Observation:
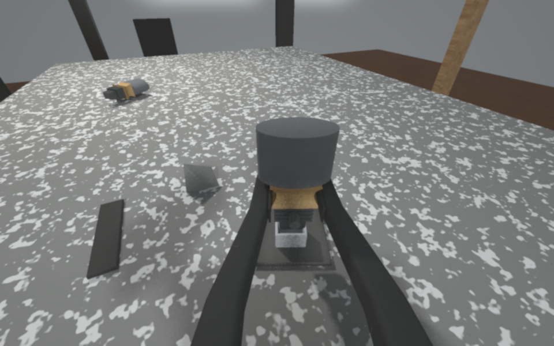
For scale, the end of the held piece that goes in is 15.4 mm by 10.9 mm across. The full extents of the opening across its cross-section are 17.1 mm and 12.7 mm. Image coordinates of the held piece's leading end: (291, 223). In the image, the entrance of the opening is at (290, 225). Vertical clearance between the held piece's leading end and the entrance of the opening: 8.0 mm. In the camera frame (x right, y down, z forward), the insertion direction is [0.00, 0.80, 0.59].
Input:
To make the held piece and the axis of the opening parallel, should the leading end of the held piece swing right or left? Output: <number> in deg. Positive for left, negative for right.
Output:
-0.5
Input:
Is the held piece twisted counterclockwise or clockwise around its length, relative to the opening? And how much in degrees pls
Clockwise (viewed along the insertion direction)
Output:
Counterclockwise, 1.0°
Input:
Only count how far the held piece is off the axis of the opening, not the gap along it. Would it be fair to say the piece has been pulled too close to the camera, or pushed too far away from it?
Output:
pulled
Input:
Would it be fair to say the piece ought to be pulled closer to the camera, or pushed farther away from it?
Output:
pushed
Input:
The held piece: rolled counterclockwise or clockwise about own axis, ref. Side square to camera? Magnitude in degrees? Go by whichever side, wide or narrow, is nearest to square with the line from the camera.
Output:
Counterclockwise, 7.0°
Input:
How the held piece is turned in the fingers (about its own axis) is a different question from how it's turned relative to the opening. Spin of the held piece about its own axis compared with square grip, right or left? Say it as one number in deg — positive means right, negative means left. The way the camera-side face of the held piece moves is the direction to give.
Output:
+0.9
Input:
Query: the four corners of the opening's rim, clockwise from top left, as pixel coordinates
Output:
(277, 218), (302, 218), (304, 233), (277, 233)
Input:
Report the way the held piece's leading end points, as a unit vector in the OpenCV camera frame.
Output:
[-0.01, 0.80, 0.60]
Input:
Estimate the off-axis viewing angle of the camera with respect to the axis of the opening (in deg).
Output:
41.0°
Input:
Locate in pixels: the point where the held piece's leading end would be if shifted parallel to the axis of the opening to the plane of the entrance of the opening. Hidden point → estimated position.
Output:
(291, 232)
